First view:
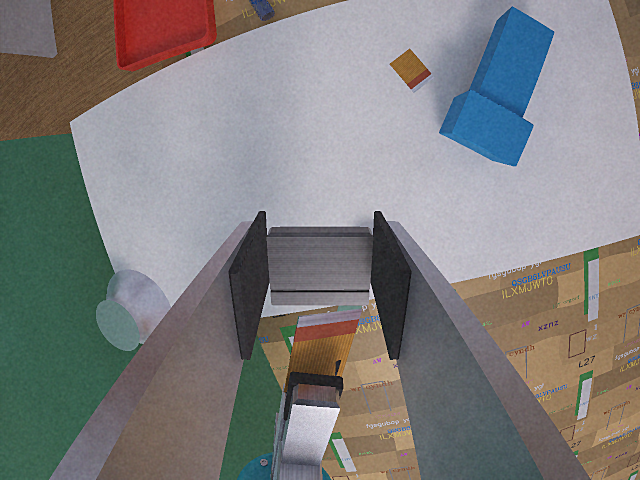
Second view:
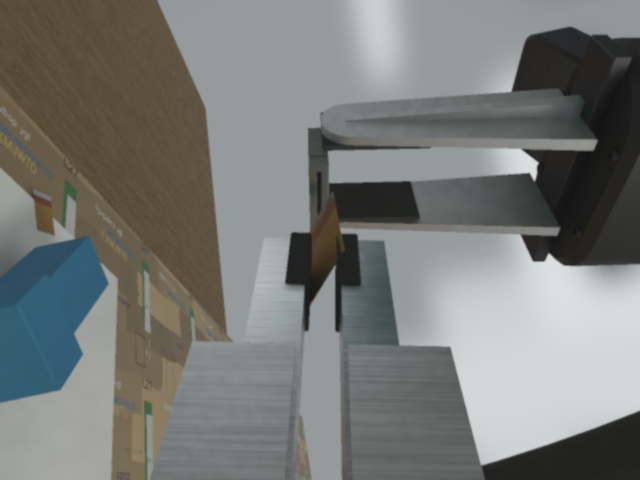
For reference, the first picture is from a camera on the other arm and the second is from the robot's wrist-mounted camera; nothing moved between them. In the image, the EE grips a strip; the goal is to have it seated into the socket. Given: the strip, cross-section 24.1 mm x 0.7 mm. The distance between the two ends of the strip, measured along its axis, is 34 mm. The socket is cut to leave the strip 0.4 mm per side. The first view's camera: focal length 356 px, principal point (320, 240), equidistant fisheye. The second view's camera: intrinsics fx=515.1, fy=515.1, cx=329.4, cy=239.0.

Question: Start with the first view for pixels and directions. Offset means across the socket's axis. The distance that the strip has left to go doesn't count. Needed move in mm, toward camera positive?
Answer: 1 mm

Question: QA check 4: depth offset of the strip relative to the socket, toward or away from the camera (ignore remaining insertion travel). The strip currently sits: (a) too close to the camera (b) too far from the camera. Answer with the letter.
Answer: b

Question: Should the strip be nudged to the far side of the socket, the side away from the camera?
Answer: No

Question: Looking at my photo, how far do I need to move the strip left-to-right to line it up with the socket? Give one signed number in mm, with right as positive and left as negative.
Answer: -4 mm

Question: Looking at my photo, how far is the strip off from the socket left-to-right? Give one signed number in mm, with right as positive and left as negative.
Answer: +4 mm

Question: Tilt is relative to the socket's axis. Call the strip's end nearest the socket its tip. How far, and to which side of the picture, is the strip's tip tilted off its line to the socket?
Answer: 11.0° to the right

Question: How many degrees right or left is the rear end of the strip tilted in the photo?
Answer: 11.0° left.

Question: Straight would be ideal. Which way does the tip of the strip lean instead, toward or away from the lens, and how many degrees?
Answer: Away from the lens, 3.1°

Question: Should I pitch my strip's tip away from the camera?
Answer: No.

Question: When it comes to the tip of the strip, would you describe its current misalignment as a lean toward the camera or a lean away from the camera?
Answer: Away
